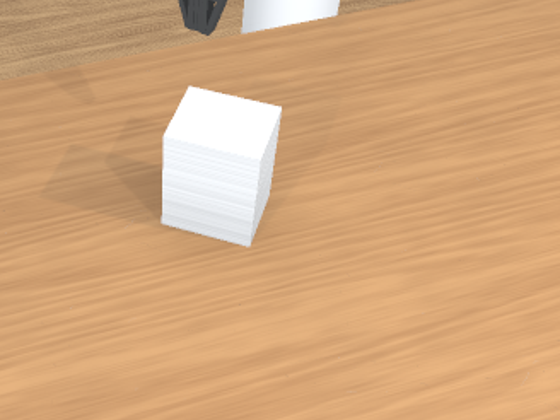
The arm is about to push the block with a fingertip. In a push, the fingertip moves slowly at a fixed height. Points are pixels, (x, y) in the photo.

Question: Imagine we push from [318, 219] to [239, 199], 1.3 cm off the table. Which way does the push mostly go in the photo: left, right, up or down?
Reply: left

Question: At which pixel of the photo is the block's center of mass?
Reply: [219, 167]

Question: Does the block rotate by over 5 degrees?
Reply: No.
